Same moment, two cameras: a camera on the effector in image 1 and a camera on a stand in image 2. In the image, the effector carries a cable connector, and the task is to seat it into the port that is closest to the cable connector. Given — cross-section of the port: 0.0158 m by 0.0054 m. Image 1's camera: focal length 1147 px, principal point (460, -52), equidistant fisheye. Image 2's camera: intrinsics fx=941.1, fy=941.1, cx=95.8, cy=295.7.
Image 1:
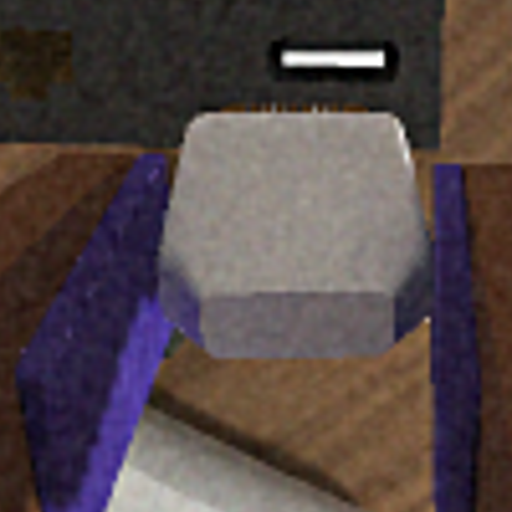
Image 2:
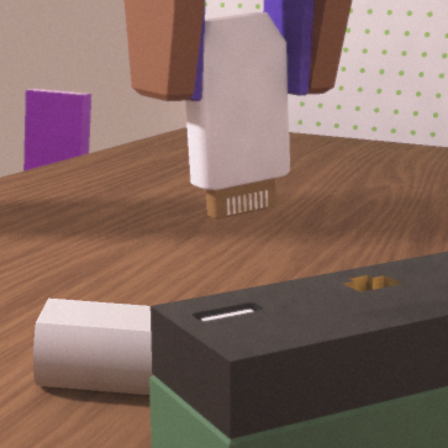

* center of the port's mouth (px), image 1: (333, 61)
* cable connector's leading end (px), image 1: (294, 125)
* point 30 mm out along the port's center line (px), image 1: (325, 158)
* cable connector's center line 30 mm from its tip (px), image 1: (296, 265)
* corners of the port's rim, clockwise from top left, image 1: (266, 39), (399, 40), (398, 83), (267, 82)
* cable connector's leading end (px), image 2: (242, 210)
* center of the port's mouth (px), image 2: (227, 311)
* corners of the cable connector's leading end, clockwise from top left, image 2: (205, 215), (267, 201), (279, 206), (216, 219)
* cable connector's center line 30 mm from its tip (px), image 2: (235, 64)
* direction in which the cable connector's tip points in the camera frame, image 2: [0.10, 0.93, 0.34]
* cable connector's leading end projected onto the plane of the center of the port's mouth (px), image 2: (242, 309)
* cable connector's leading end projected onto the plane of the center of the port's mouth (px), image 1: (304, 59)

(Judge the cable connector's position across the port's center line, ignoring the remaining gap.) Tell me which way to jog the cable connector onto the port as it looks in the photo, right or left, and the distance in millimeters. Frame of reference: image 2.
Left, 3 millimeters

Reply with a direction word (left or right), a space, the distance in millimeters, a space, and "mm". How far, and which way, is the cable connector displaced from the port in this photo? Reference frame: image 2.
right 3 mm

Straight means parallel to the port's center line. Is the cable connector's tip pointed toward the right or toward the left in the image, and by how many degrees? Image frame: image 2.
Toward the right, 3°

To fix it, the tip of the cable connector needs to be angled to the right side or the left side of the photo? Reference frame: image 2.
It needs to be angled to the left side.

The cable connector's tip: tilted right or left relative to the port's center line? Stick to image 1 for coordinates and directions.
left

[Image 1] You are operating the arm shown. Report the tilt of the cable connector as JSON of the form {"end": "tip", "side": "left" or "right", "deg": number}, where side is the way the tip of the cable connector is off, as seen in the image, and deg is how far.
{"end": "tip", "side": "left", "deg": 3}
